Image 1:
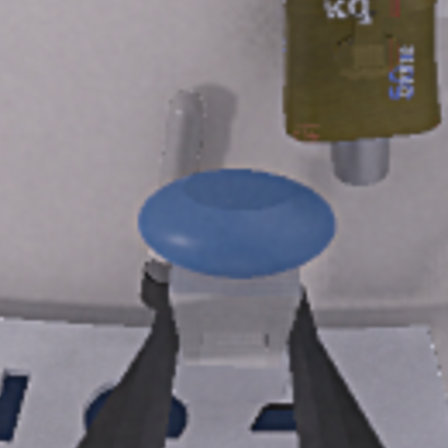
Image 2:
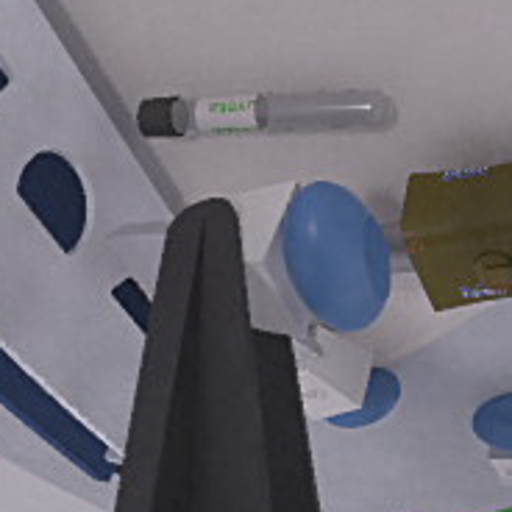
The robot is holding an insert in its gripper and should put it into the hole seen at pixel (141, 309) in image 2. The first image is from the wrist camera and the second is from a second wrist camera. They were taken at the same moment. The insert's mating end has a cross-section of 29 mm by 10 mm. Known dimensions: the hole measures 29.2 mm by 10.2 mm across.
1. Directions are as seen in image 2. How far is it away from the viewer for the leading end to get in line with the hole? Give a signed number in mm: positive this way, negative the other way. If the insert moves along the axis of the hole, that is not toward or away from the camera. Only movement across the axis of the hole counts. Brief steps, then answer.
Image 2: leading end at (137, 259), hole at (141, 309)
Image 1: leading end at (229, 387), hole at (302, 417)
Let g be the gap along the axis, d the offset away from image 2's camera, and s the offset downward in image 2
s ≈ -14.8 mm
In image 2 it looks -1.1 mm out along the axis: 0.77 g + 0.64 d + 0.03 s = -1.1
In image 1 it looks -20.1 mm across the axis (right is positive): 0.66 d + 0.75 s = -20.1
Solving: g = 10.5 mm, d = -13.6 mm
So: 13.6
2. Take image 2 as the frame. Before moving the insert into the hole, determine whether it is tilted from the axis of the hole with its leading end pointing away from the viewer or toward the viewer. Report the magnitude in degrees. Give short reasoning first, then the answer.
If it were straight, the insert would be seen about 50° from end-on
It's seen about 49° from end-on
Its rear end leans 50 - 49 = 1° toward the viewer, so its leading end points away from the viewer
So: 1° away
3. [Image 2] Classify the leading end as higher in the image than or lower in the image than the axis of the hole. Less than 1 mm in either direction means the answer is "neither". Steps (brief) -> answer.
Leading end at (137, 259), hole at (141, 309)
Gap along the axis ≈ 10.4 mm
Pushed straight in, it lands at (110, 261)
Its miss has a component of 49.3 px toward the top of the picture
Scale that way ≈ 3.34 px/mm
Offset = 49.3 / 3.34 = 14.8 mm
So: higher
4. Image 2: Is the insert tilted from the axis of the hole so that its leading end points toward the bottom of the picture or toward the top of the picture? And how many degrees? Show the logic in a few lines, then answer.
Leading end at (137, 259)
50 mm back along its center line: (298, 260)
If it were straight, that would be at (300, 250)
The difference has a component of 10.4 px toward the bottom of the picture
At about 4.19 px/mm, that's 10.4 / 4.19 = 2.5 mm
Its rear end leans asin(2.5 / 50) = 3° that way, so its leading end points toward the top of the picture
So: 3° up
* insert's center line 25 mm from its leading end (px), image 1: (232, 328)
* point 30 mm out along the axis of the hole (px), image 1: (311, 346)
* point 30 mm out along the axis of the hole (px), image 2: (224, 310)
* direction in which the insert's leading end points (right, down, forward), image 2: [-0.84, 0.04, 0.54]
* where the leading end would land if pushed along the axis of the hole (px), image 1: (229, 411)
